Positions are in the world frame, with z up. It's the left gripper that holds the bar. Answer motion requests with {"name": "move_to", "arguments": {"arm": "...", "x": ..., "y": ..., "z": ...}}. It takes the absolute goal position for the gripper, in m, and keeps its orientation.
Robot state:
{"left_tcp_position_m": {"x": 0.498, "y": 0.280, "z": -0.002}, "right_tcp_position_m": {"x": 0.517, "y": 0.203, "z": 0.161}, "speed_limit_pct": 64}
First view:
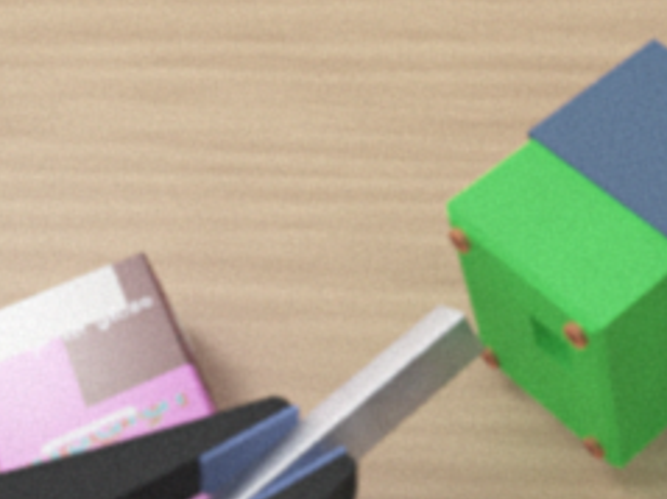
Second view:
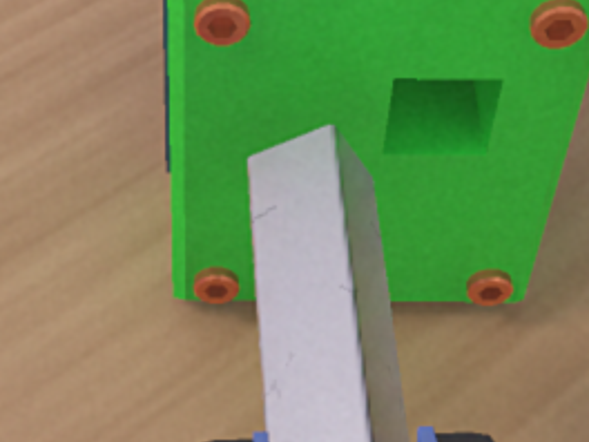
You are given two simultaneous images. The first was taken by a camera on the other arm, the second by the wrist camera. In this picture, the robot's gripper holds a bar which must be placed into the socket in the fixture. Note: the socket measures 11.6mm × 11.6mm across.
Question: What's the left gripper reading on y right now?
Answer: 0.280 m
